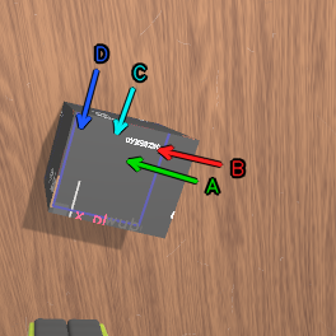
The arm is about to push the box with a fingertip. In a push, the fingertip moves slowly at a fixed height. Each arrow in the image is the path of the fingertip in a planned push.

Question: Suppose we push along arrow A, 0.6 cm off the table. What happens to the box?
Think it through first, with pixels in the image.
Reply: The push goes from [195, 181] to [129, 161].
In the image, it goes mostly left.
The center of mass is at [109, 163]. Projected to the push's height, it's at [101, 153].
The push's line passes through the center of mass.
Pushing left, through the center of mass, slides it with almost no turn.
Answer: It slides along with almost no turn.
